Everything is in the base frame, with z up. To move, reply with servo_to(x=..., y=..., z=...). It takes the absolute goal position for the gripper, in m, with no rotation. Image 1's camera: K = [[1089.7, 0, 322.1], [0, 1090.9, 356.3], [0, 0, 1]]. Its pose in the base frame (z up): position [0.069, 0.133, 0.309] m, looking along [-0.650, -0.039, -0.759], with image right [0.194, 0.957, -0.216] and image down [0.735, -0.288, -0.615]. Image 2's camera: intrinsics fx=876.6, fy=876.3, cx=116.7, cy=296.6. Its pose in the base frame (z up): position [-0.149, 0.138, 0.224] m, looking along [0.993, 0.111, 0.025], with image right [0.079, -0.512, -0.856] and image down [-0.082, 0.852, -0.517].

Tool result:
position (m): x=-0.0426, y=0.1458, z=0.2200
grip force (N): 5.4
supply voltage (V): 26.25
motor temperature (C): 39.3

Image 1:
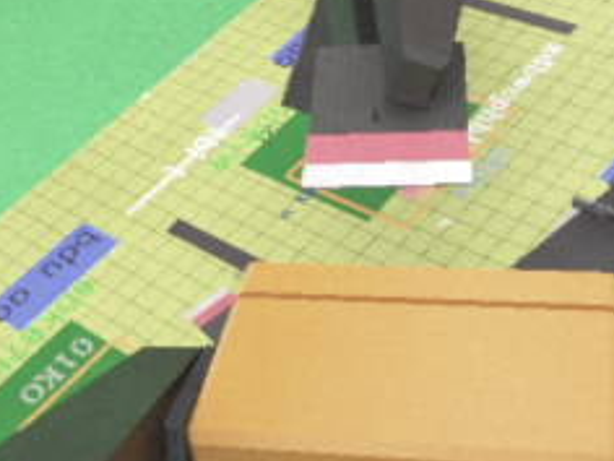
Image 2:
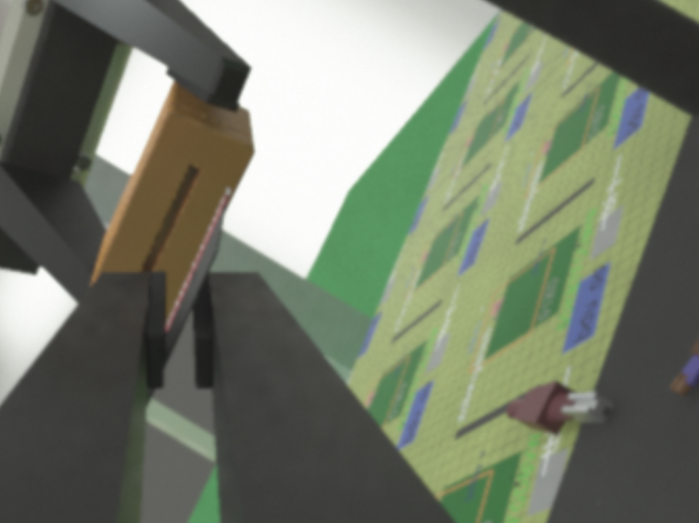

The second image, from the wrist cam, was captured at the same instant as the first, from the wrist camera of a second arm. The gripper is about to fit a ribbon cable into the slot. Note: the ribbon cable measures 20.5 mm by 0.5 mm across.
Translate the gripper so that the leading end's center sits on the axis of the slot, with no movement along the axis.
servo_to(x=-0.0399, y=0.1539, z=0.2213)
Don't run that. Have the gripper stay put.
servo_to(x=-0.0426, y=0.1458, z=0.2200)
